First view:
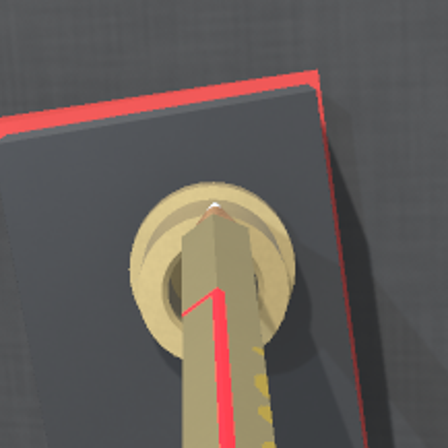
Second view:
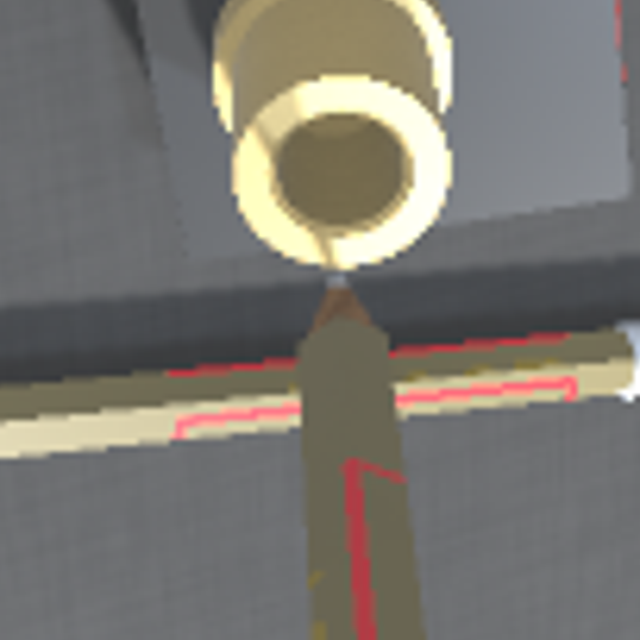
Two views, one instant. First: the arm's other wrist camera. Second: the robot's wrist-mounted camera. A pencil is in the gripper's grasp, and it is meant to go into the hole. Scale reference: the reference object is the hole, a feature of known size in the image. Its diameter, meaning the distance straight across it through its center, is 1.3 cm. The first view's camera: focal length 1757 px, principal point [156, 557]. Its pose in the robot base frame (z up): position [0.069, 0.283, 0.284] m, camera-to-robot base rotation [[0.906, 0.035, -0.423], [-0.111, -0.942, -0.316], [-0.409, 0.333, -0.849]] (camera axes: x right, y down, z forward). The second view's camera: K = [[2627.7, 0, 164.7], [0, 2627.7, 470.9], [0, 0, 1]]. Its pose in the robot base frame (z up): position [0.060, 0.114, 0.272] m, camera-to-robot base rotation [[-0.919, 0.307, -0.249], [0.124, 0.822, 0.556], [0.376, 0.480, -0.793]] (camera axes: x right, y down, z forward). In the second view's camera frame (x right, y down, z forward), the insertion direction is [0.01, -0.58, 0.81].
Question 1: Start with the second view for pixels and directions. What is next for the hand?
Tilt the pencil's tail end 9° away from the camera, pivoting on its leading end. Move the pencil 1.2 mm right and 12.0 mm towards the camera. Then slide it straight in.
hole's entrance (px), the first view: [213, 291]
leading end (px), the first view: [214, 206]
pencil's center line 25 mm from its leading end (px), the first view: [218, 258]
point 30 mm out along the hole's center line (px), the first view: [215, 328]
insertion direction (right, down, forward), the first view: [0.02, -0.30, 0.95]
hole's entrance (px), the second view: [341, 173]
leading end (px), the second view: [337, 277]
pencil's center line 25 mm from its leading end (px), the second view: [346, 377]
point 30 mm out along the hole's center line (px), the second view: [355, 334]
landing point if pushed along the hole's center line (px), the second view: [337, 276]
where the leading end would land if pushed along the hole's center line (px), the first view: [214, 206]
